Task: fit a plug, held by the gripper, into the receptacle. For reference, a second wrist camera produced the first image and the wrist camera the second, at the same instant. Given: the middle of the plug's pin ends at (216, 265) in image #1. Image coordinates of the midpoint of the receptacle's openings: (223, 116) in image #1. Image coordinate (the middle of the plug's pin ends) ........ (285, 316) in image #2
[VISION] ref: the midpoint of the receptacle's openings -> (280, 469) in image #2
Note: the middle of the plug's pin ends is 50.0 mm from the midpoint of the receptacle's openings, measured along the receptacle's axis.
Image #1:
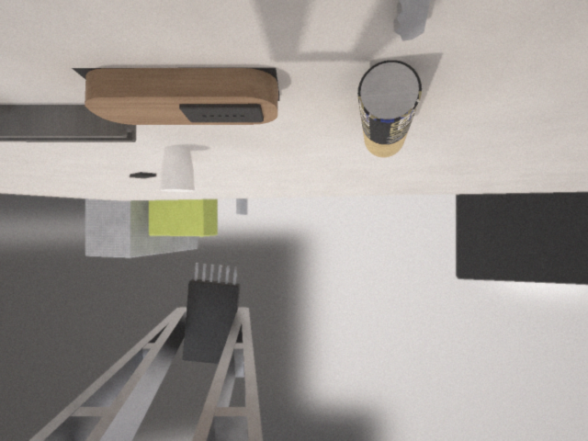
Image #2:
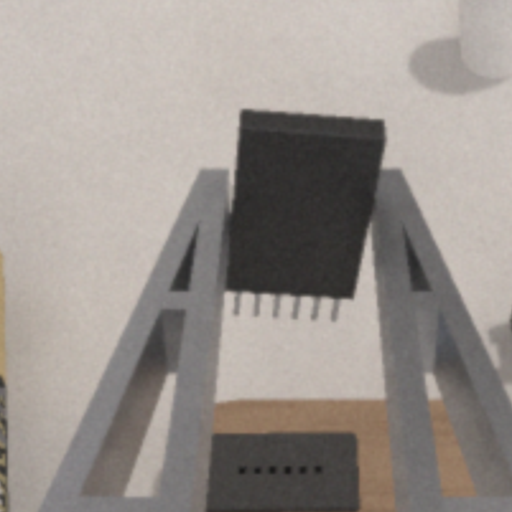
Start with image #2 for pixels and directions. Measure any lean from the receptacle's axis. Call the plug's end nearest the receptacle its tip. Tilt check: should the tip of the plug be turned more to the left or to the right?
right
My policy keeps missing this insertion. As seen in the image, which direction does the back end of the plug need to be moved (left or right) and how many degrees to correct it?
Left, 6 degrees
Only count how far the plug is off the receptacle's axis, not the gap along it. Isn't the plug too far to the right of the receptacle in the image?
Yes
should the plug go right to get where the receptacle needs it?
no
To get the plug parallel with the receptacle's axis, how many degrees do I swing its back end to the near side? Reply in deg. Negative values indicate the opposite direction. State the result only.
10
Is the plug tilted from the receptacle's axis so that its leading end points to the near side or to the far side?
near side
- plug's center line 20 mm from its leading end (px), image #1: (211, 324)
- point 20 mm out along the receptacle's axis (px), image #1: (222, 174)
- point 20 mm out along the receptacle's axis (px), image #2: (278, 416)
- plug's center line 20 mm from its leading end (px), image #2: (301, 205)
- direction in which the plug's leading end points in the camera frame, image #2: [-0.10, 0.77, 0.63]
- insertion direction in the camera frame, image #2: [0.00, 0.66, 0.76]
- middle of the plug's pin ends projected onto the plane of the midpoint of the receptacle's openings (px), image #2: (288, 472)
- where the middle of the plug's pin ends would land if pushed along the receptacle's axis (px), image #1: (218, 115)
